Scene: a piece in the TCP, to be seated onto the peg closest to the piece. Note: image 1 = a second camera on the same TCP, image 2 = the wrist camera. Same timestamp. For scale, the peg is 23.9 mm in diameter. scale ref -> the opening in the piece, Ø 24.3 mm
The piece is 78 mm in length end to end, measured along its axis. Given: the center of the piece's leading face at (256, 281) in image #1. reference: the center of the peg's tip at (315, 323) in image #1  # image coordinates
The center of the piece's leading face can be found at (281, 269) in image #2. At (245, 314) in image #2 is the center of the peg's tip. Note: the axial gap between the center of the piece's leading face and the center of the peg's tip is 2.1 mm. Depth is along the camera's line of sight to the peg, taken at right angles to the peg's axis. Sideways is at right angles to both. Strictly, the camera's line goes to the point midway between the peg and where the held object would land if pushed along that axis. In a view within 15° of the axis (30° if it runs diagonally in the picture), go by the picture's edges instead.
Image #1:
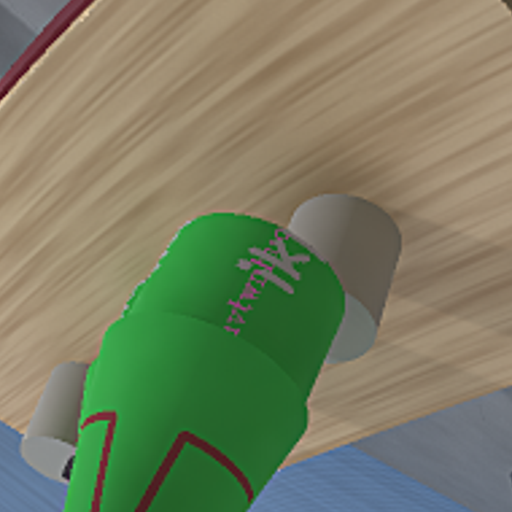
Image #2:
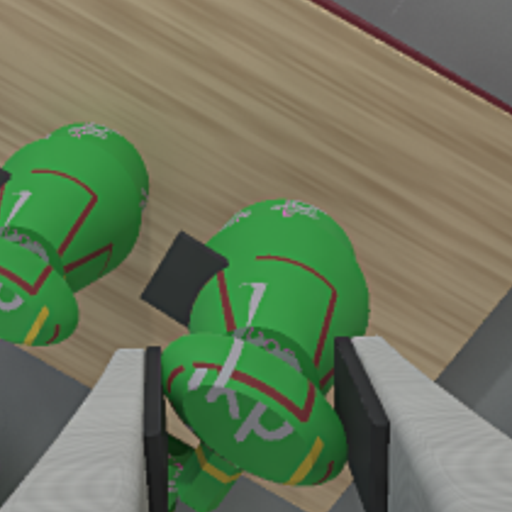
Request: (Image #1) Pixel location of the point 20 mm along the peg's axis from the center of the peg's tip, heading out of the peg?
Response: (288, 408)
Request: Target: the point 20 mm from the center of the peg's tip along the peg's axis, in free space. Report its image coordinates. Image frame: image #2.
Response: (242, 354)
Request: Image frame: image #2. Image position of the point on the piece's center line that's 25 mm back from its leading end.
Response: (274, 305)
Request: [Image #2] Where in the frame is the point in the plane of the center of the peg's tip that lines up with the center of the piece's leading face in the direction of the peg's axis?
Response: (281, 266)
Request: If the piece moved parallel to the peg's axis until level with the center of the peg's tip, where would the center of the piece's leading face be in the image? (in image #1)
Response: (259, 273)
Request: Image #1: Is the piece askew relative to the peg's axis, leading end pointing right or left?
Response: right
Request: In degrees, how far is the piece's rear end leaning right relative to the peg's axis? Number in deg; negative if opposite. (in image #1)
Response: -5
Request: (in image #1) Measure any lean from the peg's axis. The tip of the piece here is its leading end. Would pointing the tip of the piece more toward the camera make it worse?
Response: Yes
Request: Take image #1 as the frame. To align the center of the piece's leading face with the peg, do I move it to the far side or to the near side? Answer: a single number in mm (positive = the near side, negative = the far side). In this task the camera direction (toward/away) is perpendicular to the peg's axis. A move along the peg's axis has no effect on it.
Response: -8.7
